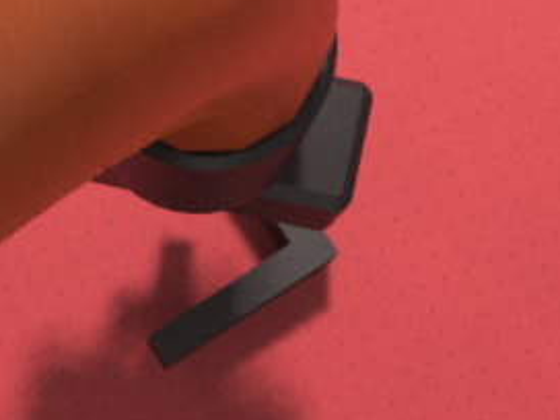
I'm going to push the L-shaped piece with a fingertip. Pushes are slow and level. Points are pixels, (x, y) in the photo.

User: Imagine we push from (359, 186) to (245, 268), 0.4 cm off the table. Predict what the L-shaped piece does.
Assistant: It slides along with almost no turn.
